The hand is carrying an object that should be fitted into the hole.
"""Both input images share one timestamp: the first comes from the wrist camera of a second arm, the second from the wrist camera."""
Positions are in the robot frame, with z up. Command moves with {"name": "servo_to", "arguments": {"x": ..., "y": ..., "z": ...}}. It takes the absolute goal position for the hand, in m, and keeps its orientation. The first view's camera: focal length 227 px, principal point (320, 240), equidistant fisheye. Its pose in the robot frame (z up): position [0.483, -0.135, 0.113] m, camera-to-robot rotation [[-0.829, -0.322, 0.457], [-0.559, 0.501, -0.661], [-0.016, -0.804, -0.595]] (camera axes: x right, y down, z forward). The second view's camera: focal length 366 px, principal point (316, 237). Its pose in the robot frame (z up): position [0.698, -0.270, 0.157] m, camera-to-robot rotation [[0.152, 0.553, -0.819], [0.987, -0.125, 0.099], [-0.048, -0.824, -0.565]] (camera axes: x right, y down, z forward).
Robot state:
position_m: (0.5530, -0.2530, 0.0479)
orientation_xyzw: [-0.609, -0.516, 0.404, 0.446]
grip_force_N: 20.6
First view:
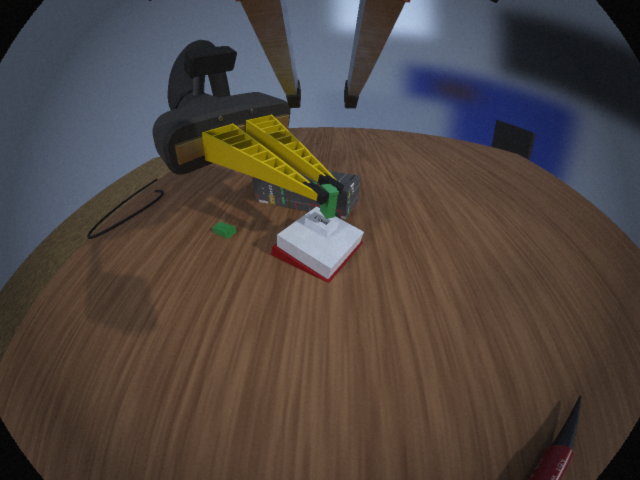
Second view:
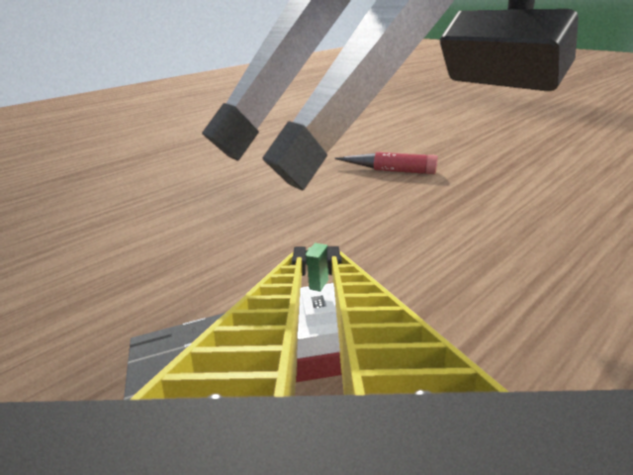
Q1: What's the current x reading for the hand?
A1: 0.5530 m

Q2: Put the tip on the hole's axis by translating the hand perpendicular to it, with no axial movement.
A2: {"name": "servo_to", "arguments": {"x": 0.5563, "y": -0.2544, "z": 0.0486}}
